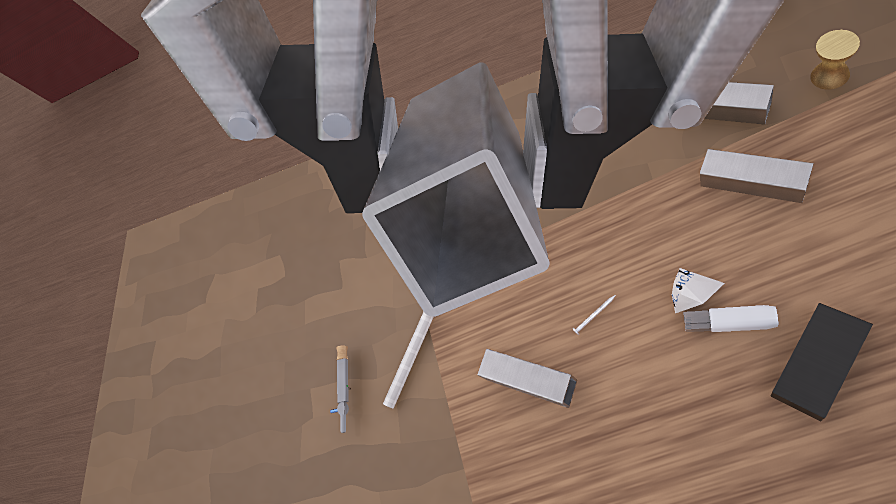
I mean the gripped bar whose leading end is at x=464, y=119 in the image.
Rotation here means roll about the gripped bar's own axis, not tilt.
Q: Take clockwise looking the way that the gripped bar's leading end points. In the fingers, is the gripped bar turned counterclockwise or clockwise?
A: counterclockwise
